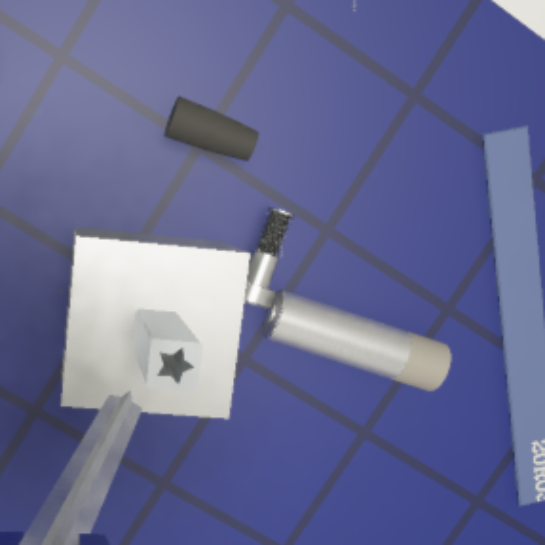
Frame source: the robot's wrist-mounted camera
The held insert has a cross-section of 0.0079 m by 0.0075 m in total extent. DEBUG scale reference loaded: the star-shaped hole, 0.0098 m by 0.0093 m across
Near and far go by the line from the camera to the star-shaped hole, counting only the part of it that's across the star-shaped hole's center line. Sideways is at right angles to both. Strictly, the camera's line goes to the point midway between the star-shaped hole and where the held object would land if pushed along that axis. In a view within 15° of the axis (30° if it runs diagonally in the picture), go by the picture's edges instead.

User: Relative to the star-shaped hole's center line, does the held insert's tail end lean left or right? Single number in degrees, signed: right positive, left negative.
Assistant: -11

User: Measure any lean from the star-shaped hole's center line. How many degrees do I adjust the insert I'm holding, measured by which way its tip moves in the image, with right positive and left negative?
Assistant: -11°

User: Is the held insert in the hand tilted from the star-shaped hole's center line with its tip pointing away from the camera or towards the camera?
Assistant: away

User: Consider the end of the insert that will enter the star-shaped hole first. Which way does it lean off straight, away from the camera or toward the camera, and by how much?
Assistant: Away from the camera, 5°
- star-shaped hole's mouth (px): (174, 365)
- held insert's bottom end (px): (123, 406)
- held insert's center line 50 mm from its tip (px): (80, 493)
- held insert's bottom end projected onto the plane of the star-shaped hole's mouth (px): (117, 381)
